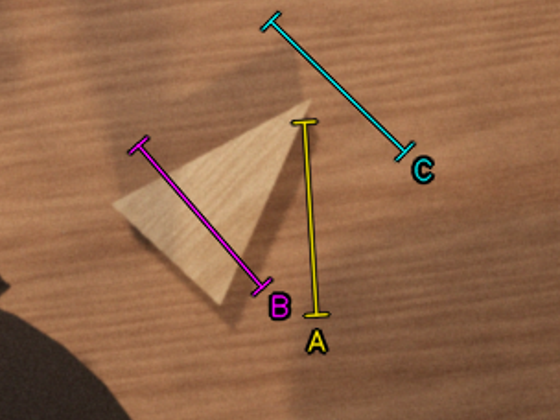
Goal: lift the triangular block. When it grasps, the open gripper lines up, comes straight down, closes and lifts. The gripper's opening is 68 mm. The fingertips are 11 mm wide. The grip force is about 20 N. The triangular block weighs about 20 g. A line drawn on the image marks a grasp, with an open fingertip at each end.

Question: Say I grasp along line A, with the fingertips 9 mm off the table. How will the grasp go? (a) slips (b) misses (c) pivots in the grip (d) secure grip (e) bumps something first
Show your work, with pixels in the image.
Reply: Open fingertips: [304, 122] and [316, 315]
Way in: a finger hits the triangular block at [304, 116].
Answer: e
